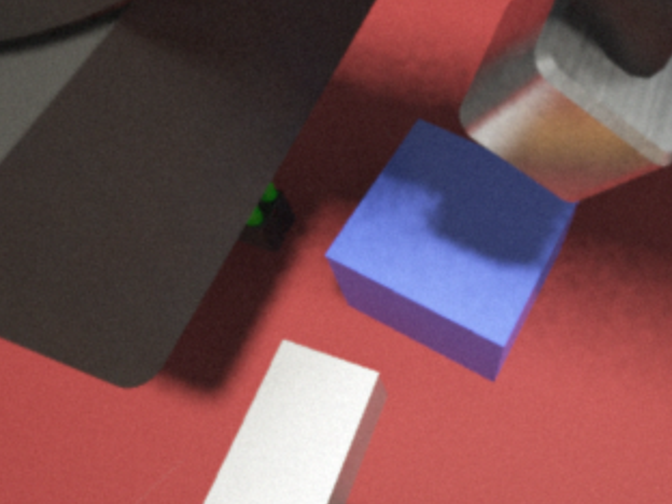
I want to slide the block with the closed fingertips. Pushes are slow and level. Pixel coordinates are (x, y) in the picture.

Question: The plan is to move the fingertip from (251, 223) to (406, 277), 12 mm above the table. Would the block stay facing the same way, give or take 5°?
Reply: No.

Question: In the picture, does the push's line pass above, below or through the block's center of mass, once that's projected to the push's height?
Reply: Below it

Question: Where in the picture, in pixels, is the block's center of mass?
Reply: (456, 252)
